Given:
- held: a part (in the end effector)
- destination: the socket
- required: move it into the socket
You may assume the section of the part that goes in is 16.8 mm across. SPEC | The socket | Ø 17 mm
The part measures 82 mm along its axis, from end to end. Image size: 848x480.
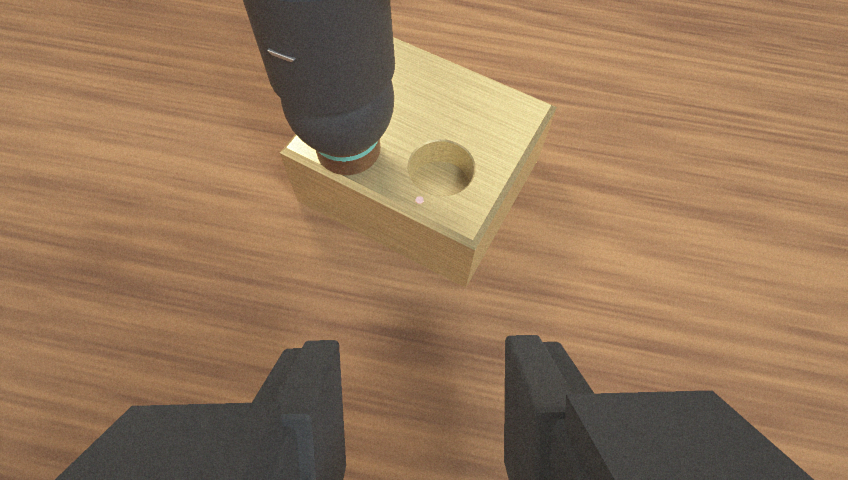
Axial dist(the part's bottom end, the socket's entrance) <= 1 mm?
yes
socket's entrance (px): (441, 166)
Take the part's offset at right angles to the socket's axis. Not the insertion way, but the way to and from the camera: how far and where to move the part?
5.8 mm closer to the camera
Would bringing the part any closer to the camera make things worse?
No
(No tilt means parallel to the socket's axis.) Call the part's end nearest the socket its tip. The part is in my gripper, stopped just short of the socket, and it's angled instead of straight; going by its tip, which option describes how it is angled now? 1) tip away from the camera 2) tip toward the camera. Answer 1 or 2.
2
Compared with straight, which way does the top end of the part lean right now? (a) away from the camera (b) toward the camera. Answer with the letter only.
a
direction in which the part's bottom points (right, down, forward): [0.00, 0.49, 0.87]
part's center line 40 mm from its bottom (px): (322, 19)
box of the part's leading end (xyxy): [318, 127, 379, 175]
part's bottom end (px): (349, 150)
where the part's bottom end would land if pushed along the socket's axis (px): (349, 152)
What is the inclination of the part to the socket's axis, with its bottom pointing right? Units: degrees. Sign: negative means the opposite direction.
1.4
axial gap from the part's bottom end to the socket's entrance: 0.6 mm
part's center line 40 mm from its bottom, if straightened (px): (327, 27)
